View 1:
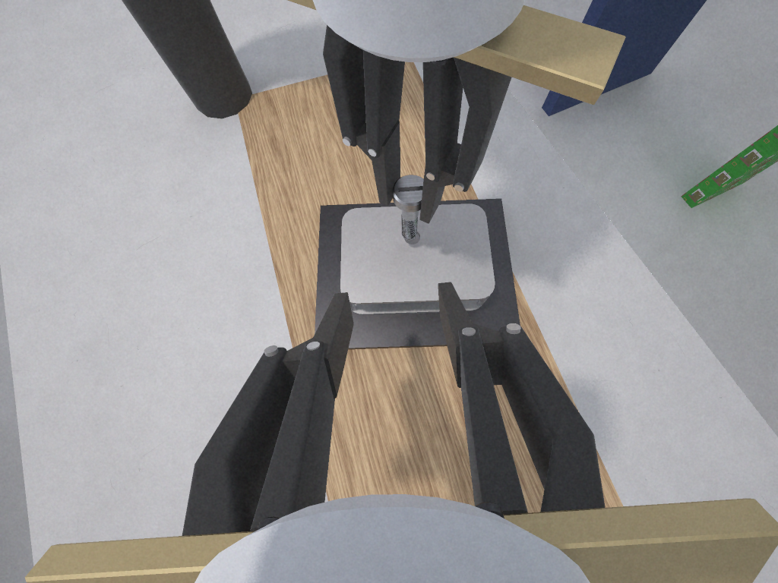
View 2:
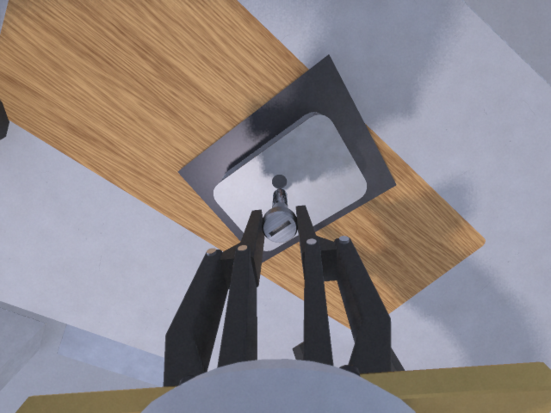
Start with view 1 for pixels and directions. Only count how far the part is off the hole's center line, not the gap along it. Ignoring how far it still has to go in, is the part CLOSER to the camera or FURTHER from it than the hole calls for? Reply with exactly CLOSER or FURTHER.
CLOSER
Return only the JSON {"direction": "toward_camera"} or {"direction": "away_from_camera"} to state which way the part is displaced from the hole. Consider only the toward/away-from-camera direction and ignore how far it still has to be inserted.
{"direction": "toward_camera"}
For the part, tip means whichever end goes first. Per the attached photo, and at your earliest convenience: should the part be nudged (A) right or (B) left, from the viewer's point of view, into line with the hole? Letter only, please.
A
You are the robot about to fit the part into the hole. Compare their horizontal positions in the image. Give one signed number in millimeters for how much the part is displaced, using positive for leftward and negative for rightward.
+3 mm
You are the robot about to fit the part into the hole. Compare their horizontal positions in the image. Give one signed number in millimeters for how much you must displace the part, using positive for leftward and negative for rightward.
-3 mm
